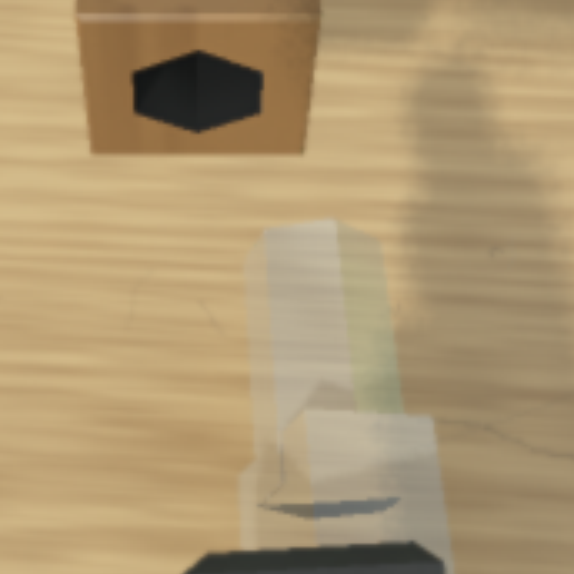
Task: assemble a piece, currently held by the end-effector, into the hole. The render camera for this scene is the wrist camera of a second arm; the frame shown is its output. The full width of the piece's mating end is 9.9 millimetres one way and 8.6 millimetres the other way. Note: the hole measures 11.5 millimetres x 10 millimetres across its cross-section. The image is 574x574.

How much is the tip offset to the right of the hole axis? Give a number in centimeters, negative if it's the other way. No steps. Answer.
+0.80
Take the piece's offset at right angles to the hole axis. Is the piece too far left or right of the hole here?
right
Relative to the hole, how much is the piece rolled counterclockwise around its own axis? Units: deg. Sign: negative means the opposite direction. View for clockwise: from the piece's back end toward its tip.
-15
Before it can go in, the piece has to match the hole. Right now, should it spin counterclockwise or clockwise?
counterclockwise
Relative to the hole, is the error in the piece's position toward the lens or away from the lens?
Away from the lens
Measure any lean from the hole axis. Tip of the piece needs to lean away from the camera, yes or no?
Yes
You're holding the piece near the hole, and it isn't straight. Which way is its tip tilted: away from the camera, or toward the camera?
toward
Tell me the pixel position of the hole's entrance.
(197, 93)
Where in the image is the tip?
(311, 247)
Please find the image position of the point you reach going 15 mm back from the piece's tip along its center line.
(331, 469)
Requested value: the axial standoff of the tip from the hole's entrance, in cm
1.28 cm
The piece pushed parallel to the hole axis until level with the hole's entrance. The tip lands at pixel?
(301, 95)
